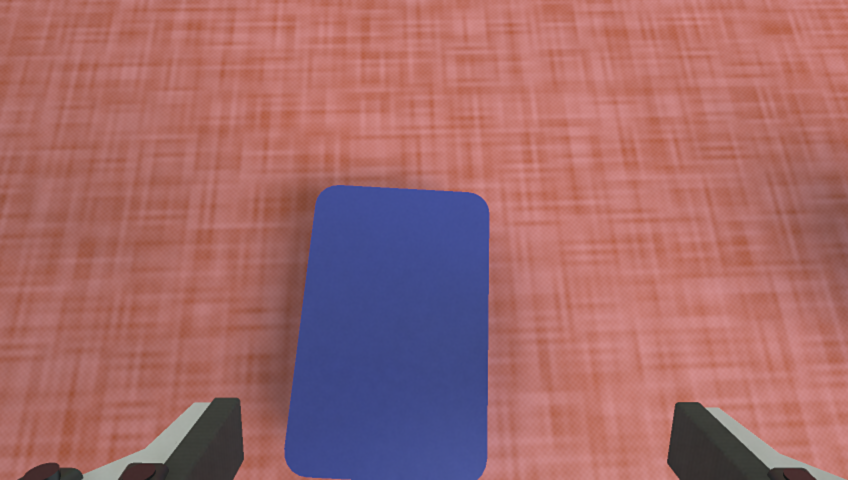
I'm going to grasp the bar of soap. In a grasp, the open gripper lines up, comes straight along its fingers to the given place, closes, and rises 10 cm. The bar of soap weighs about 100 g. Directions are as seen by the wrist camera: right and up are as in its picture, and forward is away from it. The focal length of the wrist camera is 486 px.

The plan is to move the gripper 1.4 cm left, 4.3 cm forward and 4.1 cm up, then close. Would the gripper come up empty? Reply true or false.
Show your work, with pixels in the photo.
Open fingertips: (251, 239) and (553, 244)
Their height above the table: 3.1 cm
Way in: clear.
Between the pads: nothing. They close 0.3 cm short of it.
Answer: true

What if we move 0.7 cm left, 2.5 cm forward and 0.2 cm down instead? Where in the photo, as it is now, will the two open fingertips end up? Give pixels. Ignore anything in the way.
(251, 400) and (595, 403)

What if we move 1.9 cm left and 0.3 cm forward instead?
(164, 424) and (579, 428)
